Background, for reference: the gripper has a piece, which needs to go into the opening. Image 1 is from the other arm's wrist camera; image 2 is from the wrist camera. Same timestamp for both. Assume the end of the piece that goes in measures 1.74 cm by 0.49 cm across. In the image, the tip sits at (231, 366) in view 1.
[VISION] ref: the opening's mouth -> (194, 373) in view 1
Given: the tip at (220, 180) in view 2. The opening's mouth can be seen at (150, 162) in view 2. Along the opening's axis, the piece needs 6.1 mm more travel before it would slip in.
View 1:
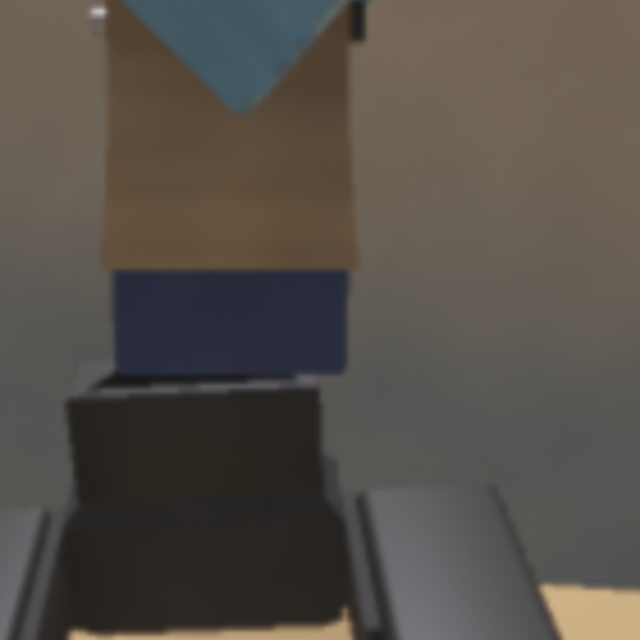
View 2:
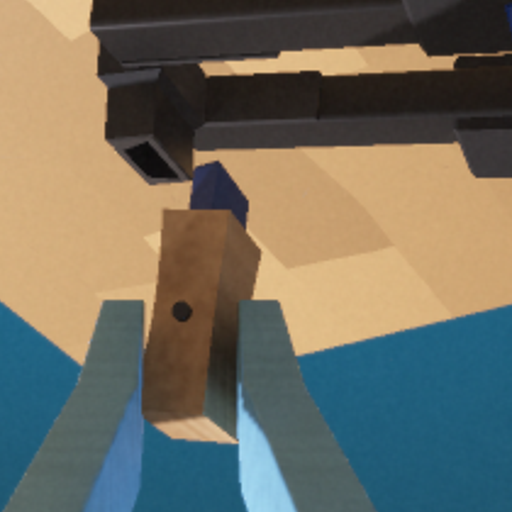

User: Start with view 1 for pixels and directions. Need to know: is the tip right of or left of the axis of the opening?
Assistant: Right
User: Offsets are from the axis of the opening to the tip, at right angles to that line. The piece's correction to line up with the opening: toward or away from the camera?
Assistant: Away
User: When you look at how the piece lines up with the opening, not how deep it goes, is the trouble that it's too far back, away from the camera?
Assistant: No
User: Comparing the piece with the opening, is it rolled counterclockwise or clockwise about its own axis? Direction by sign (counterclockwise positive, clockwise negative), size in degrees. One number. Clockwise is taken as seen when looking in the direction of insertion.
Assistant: 1
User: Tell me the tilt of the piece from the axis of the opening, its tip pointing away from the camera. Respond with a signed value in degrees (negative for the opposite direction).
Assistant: -6
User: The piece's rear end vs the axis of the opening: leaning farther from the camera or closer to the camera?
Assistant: Farther
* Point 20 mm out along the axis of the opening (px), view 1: (175, 139)
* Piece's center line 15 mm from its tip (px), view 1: (229, 166)
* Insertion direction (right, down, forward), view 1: [0.05, 0.86, 0.51]
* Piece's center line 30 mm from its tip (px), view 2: (195, 361)
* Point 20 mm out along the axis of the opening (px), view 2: (145, 275)
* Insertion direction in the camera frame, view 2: [0.02, -0.88, 0.47]
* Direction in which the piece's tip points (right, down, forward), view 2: [0.14, -0.86, 0.48]
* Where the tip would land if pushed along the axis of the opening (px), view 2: (221, 146)
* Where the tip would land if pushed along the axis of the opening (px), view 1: (236, 439)
